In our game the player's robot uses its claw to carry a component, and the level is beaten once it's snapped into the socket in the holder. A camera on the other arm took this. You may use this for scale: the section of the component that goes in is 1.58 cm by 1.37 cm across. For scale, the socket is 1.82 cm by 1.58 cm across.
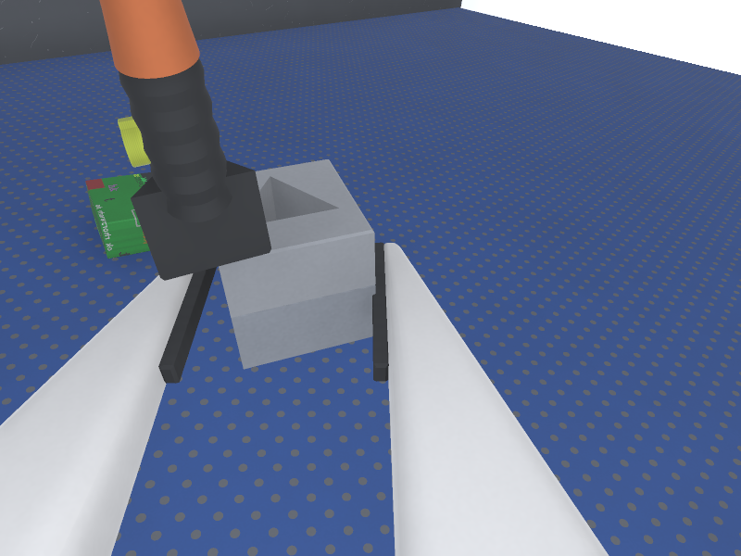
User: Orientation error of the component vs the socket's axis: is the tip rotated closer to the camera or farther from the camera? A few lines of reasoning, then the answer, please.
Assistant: If it were straight, the component would be seen about 56° from end-on
It's seen about 58° from end-on
Its tail end leans 58 - 56 = 2° farther from the camera, so its tip points closer to the camera
Answer: Closer
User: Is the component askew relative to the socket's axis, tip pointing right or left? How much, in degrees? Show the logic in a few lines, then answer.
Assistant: Tip at x=214, y=251
30 mm back along its center line: x=152, y=38
If it were straight, that would be at x=162, y=39
The difference has a component of 10.6 px left
At about 9.04 px/mm, that's 10.6 / 9.04 = 1.2 mm
Its tail end leans asin(1.2 / 30) = 2° that way, so its tip points right
Answer: Right, 2°
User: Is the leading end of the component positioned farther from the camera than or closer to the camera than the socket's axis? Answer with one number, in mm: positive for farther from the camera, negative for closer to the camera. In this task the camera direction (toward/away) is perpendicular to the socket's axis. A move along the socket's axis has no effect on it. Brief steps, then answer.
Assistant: Tip at x=214, y=251, socket at x=281, y=203
Gap along the axis ≈ 1.9 mm
Pushed straight in, it lands at x=216, y=261
Its miss has a component of 46.7 px closer to the camera
Scale that way ≈ 3.3 px/mm
Offset = 46.7 / 3.3 = 14.2 mm
Answer: -14.2
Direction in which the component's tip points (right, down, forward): [0.07, 0.79, 0.61]
